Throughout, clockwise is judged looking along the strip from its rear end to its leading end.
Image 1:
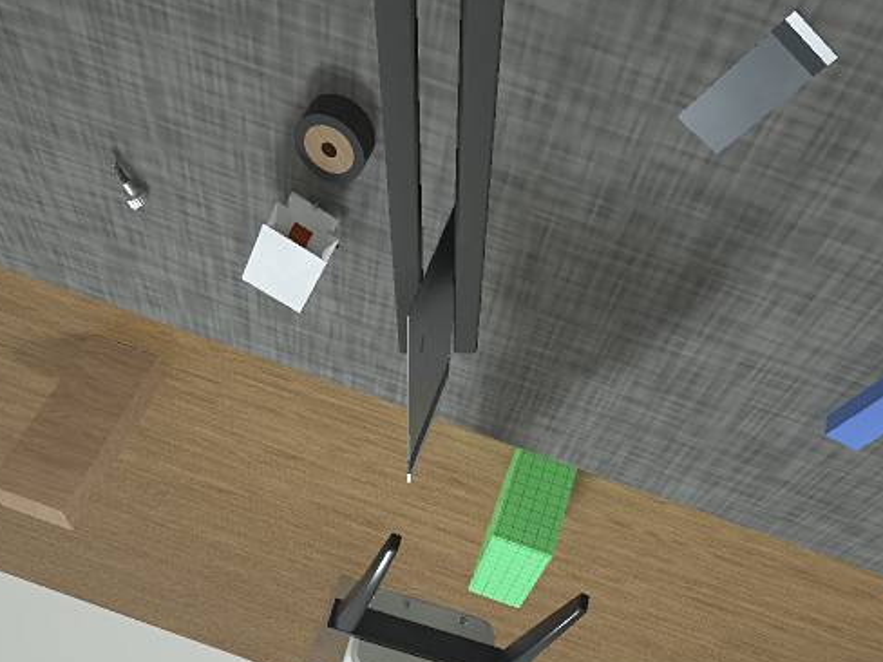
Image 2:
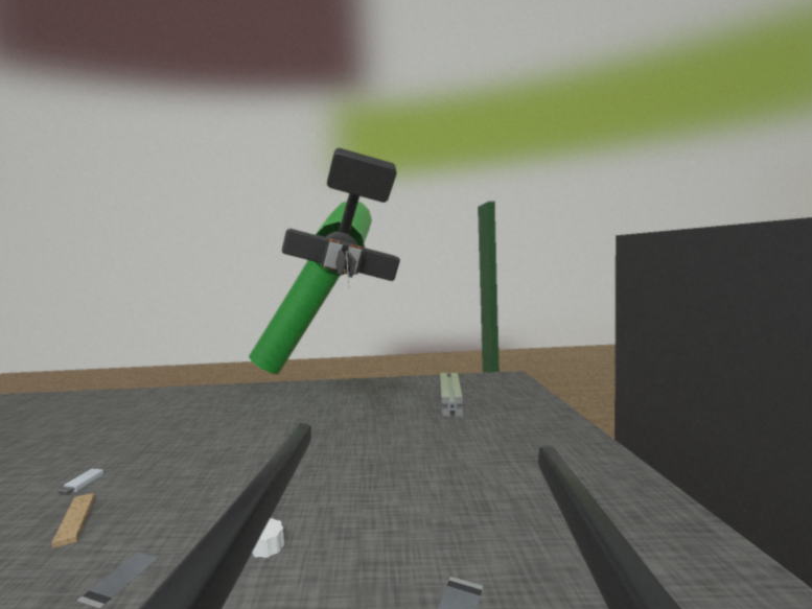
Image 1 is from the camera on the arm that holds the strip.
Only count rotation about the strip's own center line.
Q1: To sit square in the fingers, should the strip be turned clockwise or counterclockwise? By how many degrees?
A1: Counterclockwise, 19°
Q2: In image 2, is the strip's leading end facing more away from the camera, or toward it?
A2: Toward
